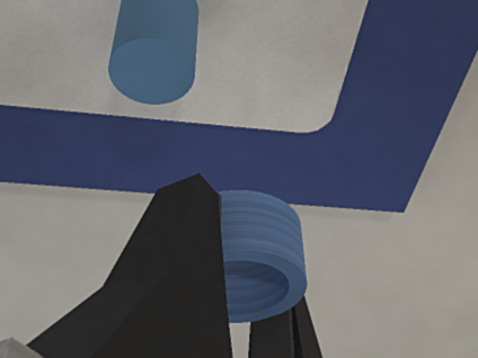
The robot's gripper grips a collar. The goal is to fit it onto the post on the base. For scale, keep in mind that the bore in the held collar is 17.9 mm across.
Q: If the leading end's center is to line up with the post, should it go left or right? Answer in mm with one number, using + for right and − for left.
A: -17.1
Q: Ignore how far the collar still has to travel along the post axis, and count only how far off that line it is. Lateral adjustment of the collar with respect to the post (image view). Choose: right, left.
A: Left
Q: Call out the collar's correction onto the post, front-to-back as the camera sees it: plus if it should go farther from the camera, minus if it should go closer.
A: -13.2 mm
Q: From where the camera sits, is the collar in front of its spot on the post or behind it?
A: behind
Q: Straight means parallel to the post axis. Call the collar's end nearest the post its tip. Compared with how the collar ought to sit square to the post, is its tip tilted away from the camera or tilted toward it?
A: Toward it
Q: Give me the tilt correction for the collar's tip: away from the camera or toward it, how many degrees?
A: Away from the camera, 3°
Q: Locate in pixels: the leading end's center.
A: (235, 229)
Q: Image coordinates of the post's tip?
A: (151, 72)
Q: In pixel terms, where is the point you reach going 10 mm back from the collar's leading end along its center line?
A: (236, 277)
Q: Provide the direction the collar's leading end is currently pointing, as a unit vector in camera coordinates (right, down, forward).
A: [-0.07, -0.74, 0.67]
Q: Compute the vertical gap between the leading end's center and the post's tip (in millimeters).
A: 26.9 mm
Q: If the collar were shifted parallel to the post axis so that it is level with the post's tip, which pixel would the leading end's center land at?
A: (235, 127)
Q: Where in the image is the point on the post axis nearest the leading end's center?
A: (138, 176)
